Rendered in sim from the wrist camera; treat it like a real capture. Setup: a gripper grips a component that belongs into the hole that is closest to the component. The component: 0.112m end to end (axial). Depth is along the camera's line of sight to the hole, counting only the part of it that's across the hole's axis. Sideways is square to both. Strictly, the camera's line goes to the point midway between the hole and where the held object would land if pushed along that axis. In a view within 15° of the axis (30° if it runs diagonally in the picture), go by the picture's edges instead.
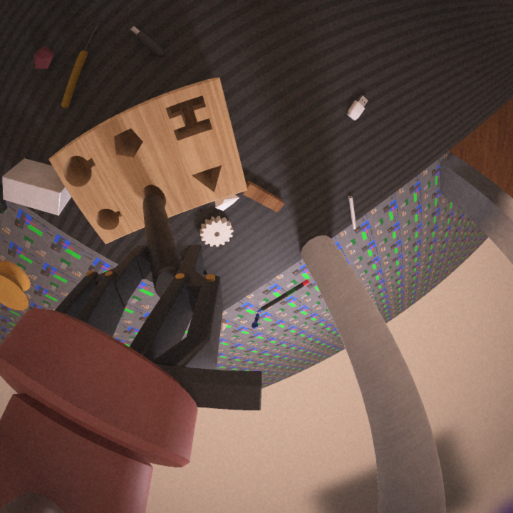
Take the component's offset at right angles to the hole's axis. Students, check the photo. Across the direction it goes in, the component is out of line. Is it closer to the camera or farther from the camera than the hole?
Farther

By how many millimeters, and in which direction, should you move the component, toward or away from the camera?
4.3 mm toward the camera

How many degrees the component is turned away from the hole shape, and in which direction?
12.5° clockwise

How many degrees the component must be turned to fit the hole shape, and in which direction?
12.5° counterclockwise

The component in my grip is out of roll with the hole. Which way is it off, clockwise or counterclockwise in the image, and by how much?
Clockwise, by 12.5°.

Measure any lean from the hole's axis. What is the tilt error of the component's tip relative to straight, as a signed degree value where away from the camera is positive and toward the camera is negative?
+8.4°

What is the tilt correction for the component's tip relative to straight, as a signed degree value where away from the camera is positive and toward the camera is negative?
-8.4°

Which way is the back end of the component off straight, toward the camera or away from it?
Toward the camera, by 8.4°.

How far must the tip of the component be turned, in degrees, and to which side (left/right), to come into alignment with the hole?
8.5 degrees, right

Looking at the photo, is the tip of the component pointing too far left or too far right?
It's pointing too far left.

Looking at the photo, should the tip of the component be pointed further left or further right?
It should be pointed further right.
